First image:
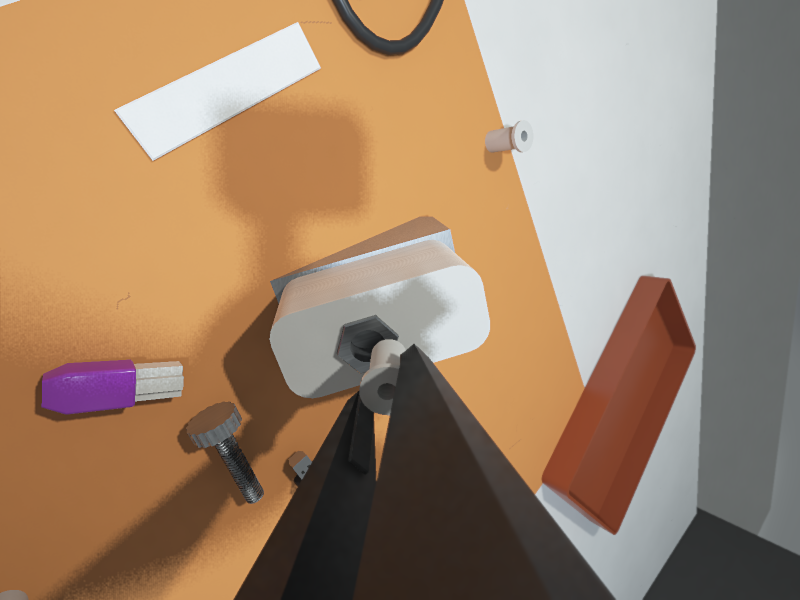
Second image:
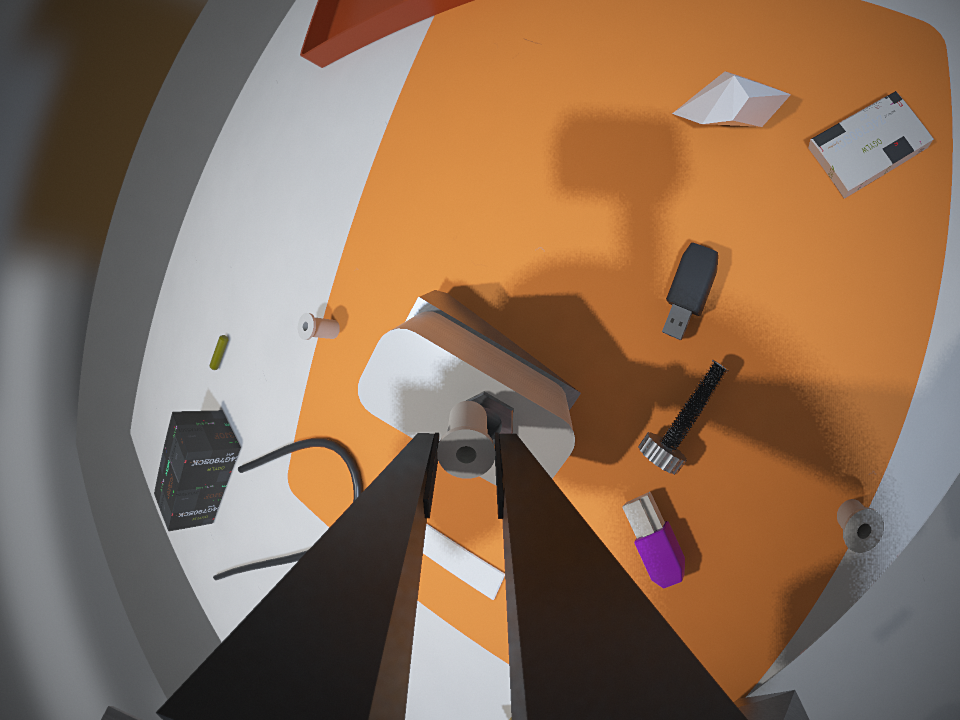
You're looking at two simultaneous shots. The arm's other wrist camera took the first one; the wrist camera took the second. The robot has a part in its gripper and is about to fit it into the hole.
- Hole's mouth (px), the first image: (368, 346)
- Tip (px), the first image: (389, 355)
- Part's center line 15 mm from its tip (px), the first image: (388, 378)
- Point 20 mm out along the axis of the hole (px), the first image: (373, 375)
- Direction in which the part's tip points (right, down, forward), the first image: [0.00, -0.35, 0.94]
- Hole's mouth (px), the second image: (483, 424)
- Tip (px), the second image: (468, 417)
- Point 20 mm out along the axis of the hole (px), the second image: (476, 450)
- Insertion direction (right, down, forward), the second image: [0.11, -0.24, 0.96]
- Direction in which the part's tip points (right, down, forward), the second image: [0.00, -0.35, 0.94]
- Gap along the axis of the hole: 6.6 mm
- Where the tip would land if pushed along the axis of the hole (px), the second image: (470, 410)
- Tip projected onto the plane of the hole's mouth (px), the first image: (386, 346)
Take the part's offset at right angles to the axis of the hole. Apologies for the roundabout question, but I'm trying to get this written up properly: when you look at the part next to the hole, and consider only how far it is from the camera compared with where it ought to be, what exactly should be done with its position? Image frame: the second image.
Move it farther from the camera
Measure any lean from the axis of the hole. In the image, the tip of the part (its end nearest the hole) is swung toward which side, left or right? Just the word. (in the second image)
left
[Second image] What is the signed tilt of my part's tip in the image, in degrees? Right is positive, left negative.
-8°
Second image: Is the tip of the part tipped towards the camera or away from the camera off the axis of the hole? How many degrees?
4 degrees towards
